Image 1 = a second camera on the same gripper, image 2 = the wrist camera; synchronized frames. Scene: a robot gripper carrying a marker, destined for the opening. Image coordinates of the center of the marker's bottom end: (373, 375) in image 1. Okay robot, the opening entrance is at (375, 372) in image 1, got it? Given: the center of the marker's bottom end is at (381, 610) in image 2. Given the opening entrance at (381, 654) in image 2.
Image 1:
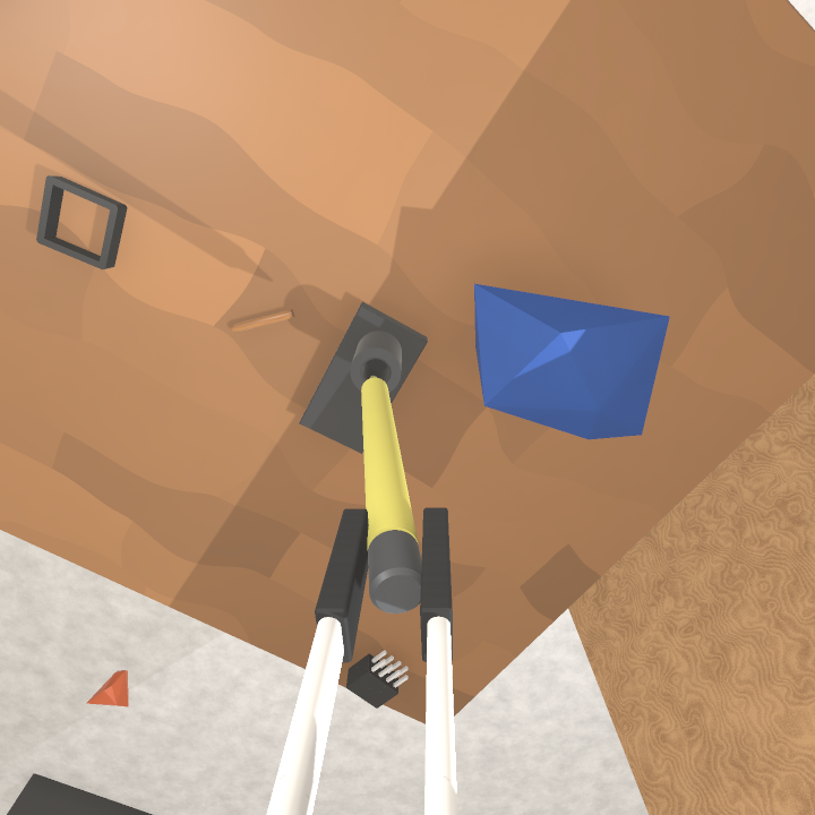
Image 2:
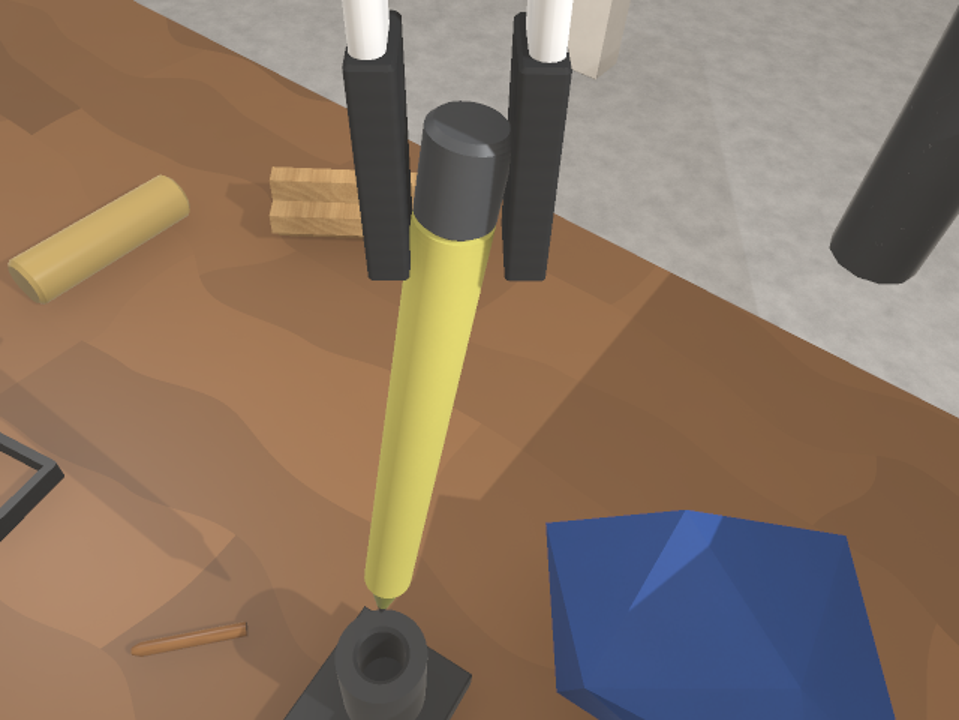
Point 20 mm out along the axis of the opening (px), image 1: (373, 386)
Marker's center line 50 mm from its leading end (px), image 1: (377, 415)
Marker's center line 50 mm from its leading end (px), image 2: (398, 517)
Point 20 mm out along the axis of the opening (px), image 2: (379, 628)
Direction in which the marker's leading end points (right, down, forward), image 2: [-0.17, 0.65, 0.74]
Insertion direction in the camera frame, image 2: [-0.07, 0.64, 0.77]
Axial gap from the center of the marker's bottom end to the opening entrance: 19.4 mm
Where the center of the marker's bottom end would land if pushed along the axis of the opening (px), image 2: (383, 636)
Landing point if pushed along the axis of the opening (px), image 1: (375, 363)

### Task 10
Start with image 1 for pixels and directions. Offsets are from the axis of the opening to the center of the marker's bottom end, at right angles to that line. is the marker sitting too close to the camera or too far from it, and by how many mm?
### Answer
too close to the camera, 4.9 mm

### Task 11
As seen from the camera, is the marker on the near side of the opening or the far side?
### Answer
near

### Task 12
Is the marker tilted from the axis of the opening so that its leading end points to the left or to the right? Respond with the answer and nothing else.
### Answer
Left

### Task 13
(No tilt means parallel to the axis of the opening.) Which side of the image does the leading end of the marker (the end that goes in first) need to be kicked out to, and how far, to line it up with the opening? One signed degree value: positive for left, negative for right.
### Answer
-5°

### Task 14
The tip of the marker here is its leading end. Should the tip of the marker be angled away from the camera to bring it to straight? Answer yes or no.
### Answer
no

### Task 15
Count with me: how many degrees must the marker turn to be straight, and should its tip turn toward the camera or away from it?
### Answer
3 degrees, toward the camera.

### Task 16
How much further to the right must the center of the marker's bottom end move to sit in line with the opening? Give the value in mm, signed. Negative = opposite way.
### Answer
1.0

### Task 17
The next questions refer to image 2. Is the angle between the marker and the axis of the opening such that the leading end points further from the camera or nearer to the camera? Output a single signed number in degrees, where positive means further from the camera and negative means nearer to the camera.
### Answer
-1

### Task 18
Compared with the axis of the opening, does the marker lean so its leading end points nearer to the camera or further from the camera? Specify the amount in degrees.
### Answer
Nearer, 1°
